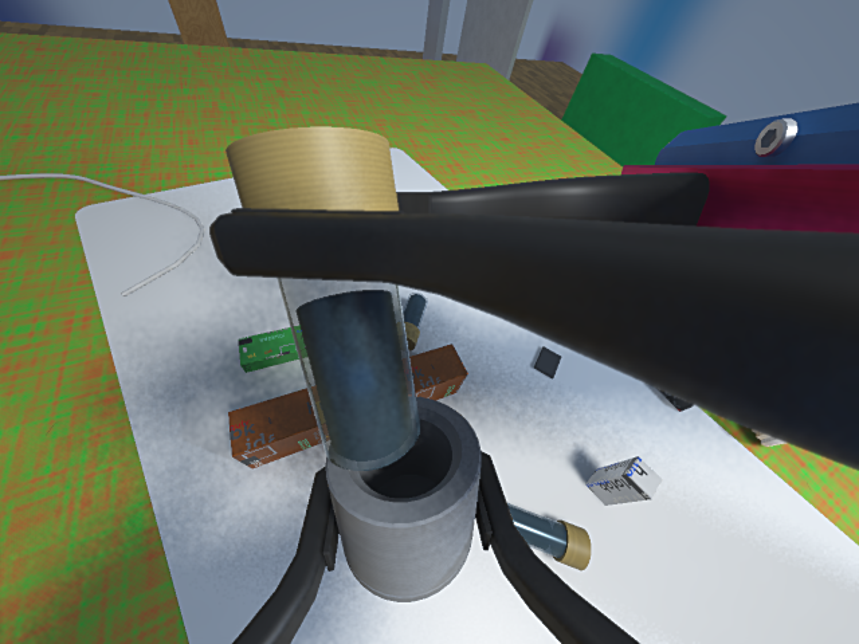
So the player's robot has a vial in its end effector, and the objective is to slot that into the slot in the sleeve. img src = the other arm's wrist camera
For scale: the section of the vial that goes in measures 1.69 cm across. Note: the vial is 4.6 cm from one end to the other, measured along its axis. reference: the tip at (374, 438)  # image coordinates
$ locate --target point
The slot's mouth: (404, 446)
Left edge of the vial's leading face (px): (331, 447)
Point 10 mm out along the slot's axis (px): (402, 405)
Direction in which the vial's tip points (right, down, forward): [0.12, 0.94, 0.31]
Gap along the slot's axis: 0.0030 m
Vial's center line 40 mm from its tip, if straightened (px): (347, 200)
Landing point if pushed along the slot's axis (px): (375, 449)

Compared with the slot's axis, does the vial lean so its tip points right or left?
Right

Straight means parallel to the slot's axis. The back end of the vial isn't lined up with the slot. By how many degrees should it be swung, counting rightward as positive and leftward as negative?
+5°

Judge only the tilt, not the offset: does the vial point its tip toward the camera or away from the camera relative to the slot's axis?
Toward
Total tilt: 11°
